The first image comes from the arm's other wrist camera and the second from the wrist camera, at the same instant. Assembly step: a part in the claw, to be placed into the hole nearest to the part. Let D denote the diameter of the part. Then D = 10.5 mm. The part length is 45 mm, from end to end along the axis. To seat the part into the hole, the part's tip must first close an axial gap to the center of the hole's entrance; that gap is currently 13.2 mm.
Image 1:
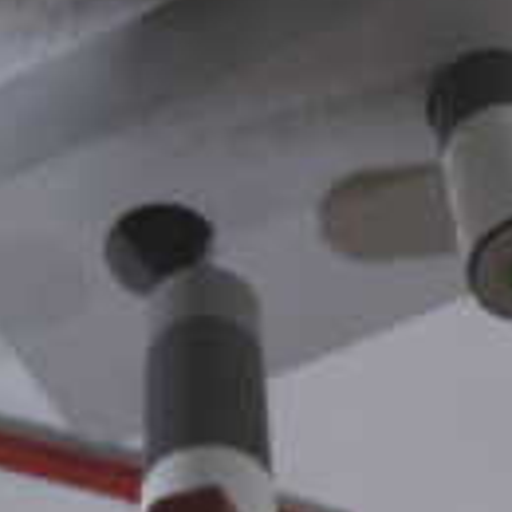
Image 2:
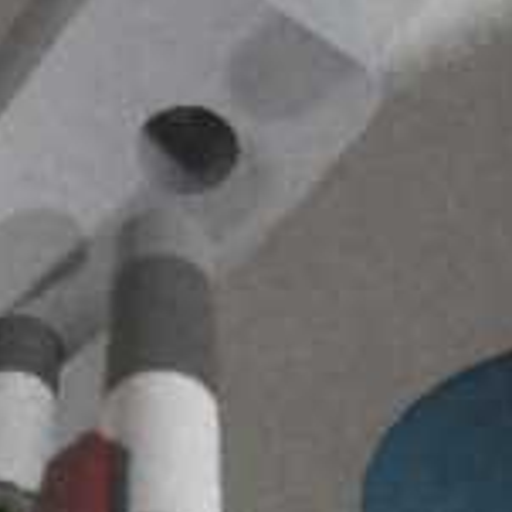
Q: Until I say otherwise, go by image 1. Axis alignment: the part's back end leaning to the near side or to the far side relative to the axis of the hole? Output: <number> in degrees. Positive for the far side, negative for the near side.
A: -0.3

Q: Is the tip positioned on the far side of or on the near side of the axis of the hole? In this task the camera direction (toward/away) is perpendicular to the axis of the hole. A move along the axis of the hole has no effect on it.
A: near side

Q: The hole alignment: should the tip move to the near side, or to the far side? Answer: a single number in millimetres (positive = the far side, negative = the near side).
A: 2

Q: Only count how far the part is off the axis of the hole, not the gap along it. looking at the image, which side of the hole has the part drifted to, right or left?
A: right

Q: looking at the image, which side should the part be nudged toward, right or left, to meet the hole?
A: left
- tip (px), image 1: [203, 312]
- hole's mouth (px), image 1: [162, 252]
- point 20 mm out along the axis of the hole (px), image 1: [159, 375]
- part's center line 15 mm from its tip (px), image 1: [205, 413]
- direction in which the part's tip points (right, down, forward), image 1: [-0.02, -0.59, 0.81]
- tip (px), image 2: [162, 248]
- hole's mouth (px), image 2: [186, 150]
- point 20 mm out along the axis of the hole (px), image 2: [188, 257]
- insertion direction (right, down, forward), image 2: [0.01, -0.60, 0.80]
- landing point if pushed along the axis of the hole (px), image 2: [162, 179]
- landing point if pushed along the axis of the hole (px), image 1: [203, 233]
